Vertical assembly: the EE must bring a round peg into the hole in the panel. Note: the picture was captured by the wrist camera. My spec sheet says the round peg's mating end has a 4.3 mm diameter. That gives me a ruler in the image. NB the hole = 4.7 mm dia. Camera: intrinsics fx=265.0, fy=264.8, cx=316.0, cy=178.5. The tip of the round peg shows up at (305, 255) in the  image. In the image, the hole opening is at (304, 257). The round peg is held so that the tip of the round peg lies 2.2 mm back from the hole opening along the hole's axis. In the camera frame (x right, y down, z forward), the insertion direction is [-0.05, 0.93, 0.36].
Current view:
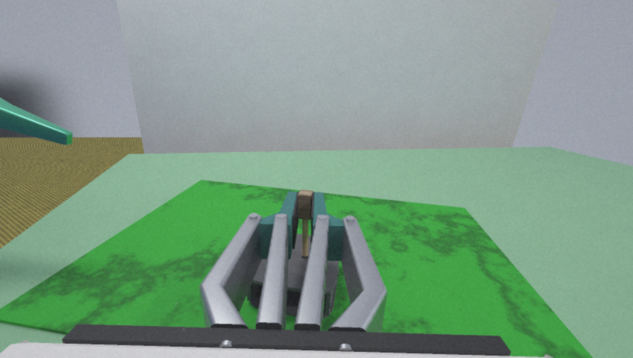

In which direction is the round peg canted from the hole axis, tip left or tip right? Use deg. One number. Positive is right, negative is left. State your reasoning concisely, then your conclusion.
Tip at (305, 255)
50 mm back along its center line: (305, 193)
If it were straight, that would be at (307, 193)
The difference has a component of 2.4 px left
At about 1.5 px/mm, that's 2.4 / 1.5 = 1.6 mm
Its tail end leans asin(1.6 / 50) = 2° that way, so its tip points right
Answer: +2
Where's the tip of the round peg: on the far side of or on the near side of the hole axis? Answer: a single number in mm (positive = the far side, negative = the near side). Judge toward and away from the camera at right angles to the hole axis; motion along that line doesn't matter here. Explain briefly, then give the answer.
Tip at (305, 255), hole at (304, 257)
Gap along the axis ≈ 2.2 mm
Pushed straight in, it lands at (304, 257)
Its miss has a component of 0.8 px to the near side
Scale that way ≈ 0.86 px/mm
Offset = 0.8 / 0.86 = 0.9 mm
Answer: -0.9
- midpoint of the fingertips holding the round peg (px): (305, 206)
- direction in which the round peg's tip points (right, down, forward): [-0.02, 0.94, 0.35]
